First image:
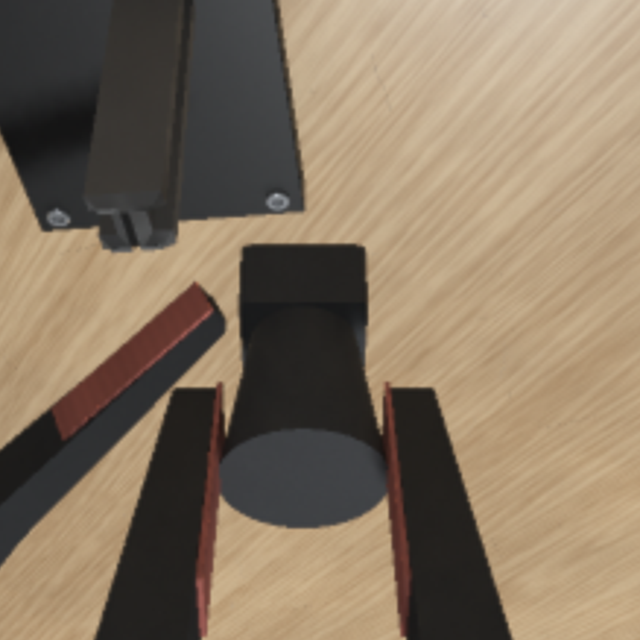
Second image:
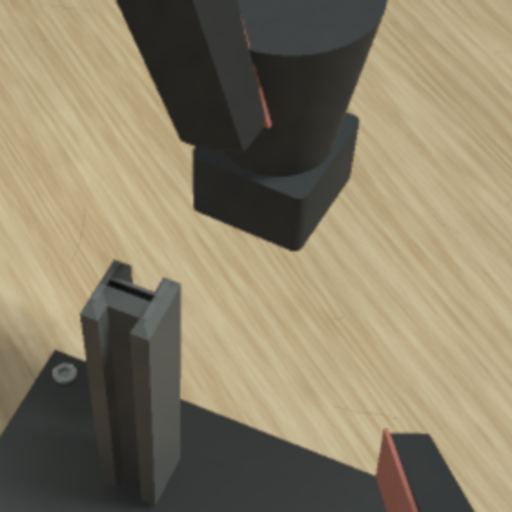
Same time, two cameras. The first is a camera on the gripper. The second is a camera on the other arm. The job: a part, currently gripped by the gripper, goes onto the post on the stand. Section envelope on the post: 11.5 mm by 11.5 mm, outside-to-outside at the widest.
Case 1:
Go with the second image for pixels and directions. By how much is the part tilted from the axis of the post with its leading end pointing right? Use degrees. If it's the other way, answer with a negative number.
2
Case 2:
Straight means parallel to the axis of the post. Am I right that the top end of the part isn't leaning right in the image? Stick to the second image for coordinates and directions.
Yes
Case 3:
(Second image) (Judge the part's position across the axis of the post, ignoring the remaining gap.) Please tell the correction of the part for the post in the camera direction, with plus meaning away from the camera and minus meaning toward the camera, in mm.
-18 mm
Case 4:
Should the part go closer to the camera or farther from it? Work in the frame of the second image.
Closer
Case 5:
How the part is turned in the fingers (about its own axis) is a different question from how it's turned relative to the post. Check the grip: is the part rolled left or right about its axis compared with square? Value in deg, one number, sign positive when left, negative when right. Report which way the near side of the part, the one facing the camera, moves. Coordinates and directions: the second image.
0
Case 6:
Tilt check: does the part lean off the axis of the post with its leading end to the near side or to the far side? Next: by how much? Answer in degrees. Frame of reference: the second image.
1° to the near side
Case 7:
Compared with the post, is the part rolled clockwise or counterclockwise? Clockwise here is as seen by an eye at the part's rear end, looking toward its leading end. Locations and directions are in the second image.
Clockwise
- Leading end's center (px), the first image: (303, 285)
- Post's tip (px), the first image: (130, 230)
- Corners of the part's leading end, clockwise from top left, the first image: (240, 242), (366, 242), (361, 324), (245, 324)
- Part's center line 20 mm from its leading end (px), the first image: (303, 390)
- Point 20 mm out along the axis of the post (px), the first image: (117, 338)
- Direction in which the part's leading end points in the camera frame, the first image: [0.00, -0.80, 0.61]
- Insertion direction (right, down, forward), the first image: [0.00, -0.82, 0.58]
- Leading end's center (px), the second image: (271, 192)
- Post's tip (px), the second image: (130, 290)
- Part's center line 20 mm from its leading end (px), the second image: (279, 89)
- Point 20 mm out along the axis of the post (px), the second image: (124, 197)
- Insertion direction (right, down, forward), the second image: [0.03, 0.50, 0.87]
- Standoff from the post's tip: 2 mm
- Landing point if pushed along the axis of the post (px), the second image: (270, 203)
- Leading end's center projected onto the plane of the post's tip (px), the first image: (303, 273)
